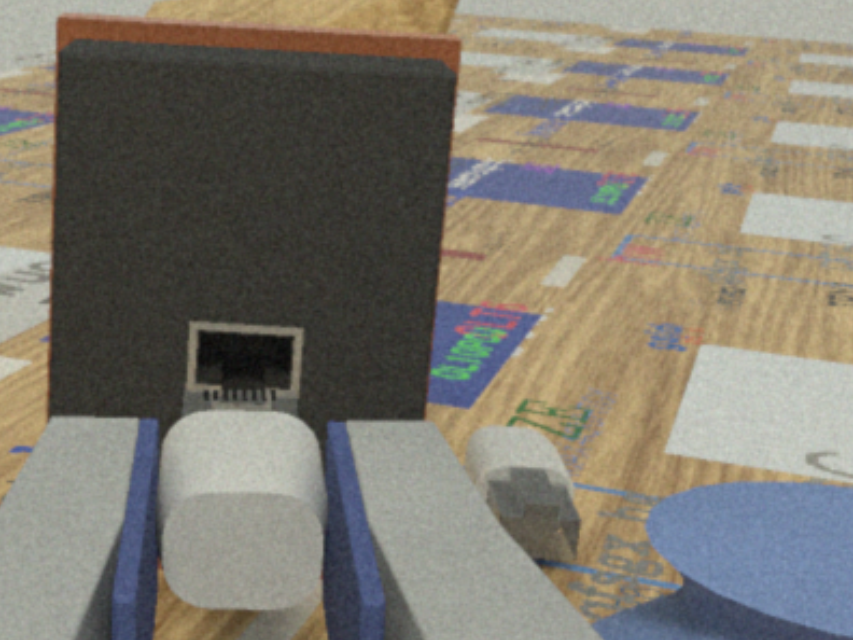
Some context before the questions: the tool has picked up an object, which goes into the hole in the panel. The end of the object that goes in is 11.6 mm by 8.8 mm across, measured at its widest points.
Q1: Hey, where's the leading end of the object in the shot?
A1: (239, 419)
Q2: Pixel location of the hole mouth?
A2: (244, 360)
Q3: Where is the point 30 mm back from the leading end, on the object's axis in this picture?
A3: (242, 527)
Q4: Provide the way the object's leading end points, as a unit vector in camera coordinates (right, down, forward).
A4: [0.01, -0.29, 0.96]
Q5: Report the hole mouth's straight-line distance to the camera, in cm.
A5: 20.2 cm
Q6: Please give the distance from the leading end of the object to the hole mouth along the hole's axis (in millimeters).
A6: 32 mm
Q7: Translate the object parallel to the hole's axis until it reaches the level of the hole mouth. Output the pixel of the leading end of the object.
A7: (242, 338)
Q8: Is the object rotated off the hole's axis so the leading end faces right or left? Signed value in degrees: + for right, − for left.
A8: -1
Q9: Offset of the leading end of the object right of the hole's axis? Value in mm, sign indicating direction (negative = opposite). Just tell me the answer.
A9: 0
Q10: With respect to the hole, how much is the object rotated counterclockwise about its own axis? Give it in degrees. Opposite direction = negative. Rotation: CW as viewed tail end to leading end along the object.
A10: +2
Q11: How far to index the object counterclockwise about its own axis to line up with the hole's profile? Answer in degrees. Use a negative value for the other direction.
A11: -2
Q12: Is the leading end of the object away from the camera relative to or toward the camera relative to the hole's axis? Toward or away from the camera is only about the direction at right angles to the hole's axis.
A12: Toward
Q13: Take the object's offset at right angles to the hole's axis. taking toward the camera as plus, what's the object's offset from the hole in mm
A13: +3 mm
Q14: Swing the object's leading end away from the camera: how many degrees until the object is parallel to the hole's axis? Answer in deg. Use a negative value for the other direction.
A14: 0
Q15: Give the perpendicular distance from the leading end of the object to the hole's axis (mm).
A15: 3 mm
